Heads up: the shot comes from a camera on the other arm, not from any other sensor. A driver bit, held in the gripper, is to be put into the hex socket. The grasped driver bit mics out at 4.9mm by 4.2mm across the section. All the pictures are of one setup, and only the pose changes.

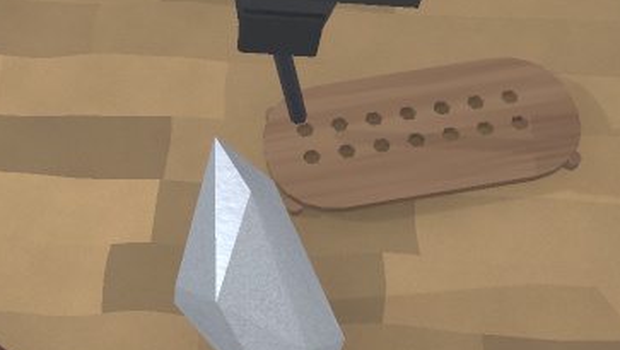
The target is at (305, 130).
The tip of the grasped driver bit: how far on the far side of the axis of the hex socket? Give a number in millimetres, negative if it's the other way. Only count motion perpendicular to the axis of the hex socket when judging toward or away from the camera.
-1

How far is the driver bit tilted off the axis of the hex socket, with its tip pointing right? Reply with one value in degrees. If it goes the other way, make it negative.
11

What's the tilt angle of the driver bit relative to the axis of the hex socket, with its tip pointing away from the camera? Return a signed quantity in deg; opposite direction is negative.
-4
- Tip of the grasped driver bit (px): (298, 118)
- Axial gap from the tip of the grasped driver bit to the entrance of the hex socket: 7 mm

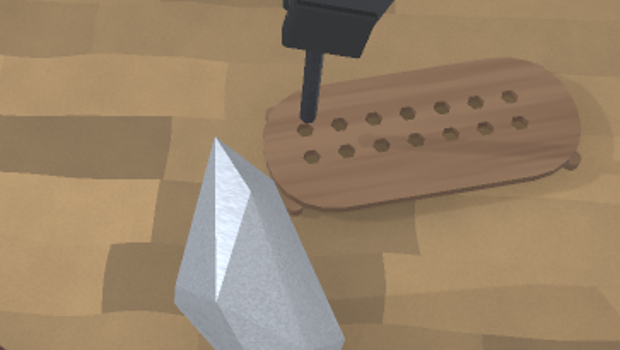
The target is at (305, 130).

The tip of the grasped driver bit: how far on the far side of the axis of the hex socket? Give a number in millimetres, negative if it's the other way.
-2

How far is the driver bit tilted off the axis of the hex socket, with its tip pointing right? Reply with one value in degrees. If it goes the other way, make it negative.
-2

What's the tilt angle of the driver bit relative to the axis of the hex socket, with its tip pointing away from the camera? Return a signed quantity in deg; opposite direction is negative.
-3
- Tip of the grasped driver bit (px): (307, 117)
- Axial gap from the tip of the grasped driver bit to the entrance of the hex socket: 9 mm

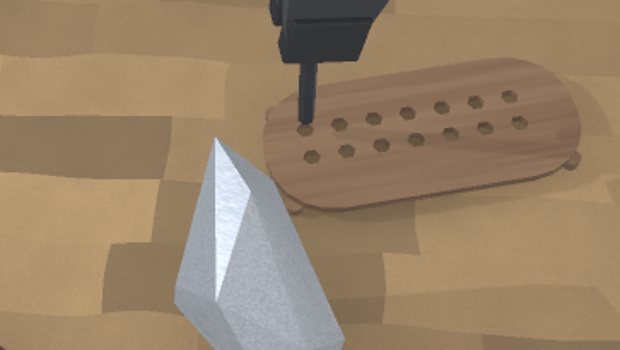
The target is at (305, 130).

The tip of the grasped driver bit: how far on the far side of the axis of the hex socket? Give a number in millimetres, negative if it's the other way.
0

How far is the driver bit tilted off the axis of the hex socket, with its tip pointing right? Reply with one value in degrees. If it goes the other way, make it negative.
0

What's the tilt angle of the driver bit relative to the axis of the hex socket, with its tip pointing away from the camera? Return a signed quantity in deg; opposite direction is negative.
0
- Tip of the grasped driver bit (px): (305, 119)
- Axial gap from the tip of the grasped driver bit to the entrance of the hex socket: 5 mm

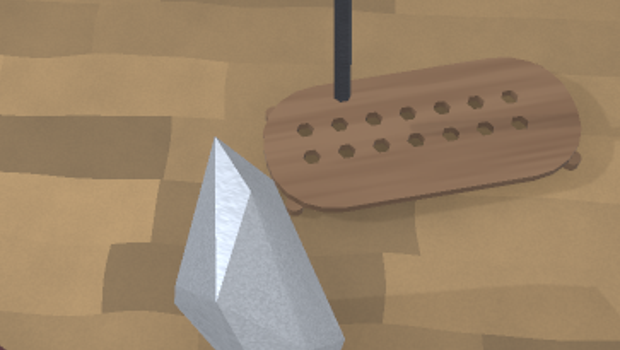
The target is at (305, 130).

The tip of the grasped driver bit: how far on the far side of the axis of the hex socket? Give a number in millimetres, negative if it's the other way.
3

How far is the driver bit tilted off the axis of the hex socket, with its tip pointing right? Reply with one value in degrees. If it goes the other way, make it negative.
4

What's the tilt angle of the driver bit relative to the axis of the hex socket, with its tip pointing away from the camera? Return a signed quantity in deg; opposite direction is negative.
-17
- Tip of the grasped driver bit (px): (342, 98)
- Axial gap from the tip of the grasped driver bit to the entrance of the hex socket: 12 mm

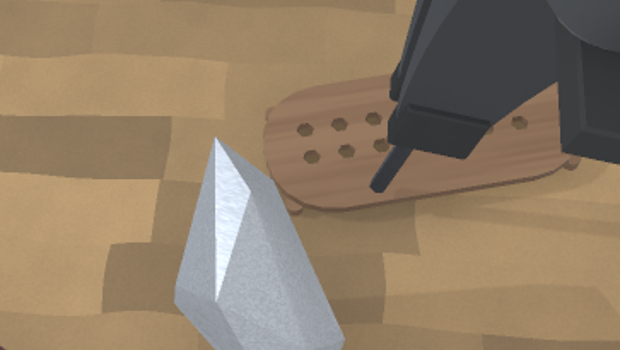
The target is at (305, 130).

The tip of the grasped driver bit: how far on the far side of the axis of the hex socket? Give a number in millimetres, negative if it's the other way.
-19

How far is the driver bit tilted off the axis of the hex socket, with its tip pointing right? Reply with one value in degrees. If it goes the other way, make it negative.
-13

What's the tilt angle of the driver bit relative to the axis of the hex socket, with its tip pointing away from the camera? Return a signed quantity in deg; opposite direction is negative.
2
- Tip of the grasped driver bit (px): (377, 186)
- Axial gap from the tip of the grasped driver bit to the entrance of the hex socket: 3 mm

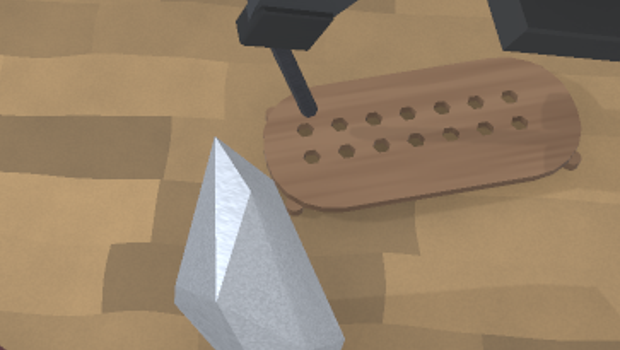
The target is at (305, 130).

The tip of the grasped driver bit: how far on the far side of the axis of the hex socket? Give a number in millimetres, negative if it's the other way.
1

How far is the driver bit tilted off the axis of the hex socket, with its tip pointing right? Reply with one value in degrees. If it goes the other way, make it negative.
20

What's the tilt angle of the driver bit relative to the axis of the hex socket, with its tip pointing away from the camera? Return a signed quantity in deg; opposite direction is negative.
-6
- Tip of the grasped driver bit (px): (310, 112)
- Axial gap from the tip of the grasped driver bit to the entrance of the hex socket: 8 mm

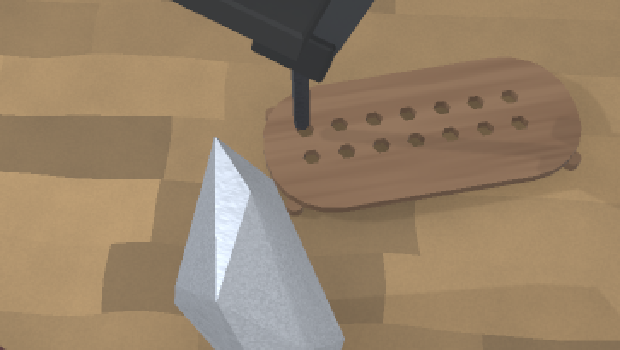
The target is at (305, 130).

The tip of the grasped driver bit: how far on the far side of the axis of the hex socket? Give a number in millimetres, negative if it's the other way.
-1

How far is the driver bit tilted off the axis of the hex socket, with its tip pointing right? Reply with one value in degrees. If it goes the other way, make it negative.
3

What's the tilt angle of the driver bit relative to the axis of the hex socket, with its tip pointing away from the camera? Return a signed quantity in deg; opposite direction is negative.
-1
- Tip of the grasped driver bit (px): (301, 124)
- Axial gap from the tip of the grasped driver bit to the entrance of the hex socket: 4 mm

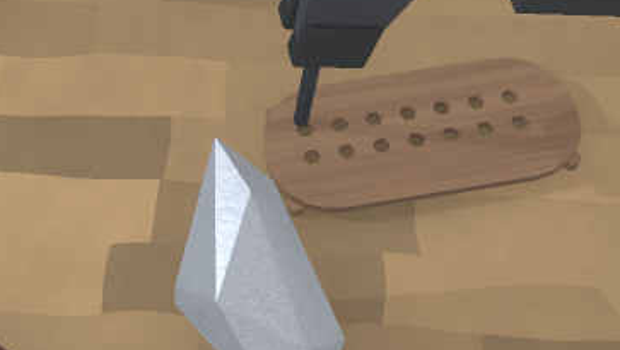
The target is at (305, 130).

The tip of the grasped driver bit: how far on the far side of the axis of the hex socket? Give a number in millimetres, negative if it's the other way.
2

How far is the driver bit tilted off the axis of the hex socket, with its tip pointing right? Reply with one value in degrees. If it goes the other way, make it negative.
-5

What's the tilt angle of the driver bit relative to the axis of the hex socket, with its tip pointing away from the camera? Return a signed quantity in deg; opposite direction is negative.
0
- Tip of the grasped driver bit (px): (300, 121)
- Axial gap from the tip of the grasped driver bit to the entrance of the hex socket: 2 mm
